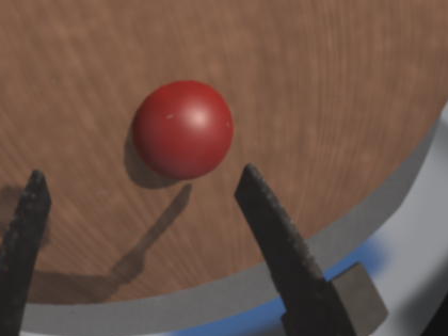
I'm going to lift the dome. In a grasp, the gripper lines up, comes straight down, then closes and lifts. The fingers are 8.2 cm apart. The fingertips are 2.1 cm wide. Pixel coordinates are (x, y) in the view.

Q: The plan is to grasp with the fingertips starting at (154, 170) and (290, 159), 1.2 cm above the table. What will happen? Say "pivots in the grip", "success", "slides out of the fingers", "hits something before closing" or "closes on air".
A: hits something before closing
